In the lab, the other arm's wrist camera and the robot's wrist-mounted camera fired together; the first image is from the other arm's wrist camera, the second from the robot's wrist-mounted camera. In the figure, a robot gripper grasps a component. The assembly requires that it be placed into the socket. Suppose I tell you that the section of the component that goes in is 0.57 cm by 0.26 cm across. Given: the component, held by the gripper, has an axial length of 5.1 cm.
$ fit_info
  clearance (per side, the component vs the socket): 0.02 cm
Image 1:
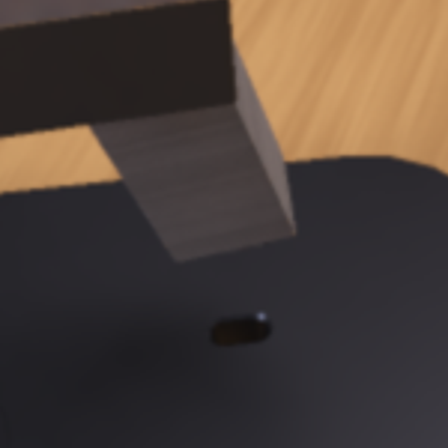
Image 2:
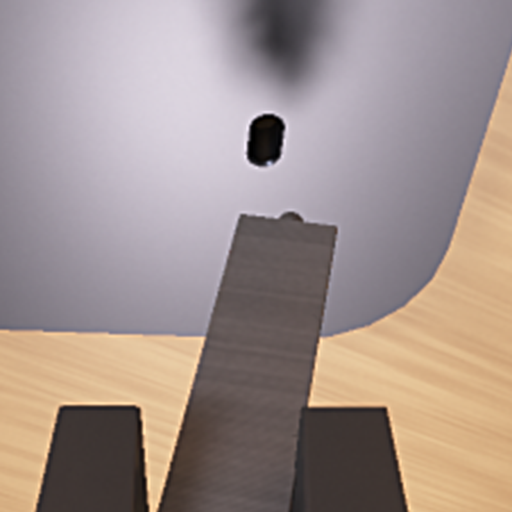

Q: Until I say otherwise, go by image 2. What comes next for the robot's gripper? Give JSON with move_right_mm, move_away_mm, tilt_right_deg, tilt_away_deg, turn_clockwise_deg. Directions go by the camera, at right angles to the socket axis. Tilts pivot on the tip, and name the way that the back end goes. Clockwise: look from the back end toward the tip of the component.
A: {"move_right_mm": -2.2, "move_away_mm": -1.8, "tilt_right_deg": 8, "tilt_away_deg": 13, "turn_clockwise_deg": 0}
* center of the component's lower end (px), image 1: (246, 237)
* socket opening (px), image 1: (239, 329)
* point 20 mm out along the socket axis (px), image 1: (227, 206)
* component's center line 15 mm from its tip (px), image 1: (205, 160)
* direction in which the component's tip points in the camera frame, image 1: [0.21, 0.50, 0.84]
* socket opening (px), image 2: (265, 141)
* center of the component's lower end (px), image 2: (289, 236)
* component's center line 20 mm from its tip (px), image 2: (262, 358)
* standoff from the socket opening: 12 mm
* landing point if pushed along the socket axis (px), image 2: (286, 153)
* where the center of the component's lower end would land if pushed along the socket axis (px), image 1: (252, 309)
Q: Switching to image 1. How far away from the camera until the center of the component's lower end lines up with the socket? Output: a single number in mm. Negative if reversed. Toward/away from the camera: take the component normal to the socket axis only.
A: -2
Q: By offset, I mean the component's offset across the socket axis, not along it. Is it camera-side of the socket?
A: No.
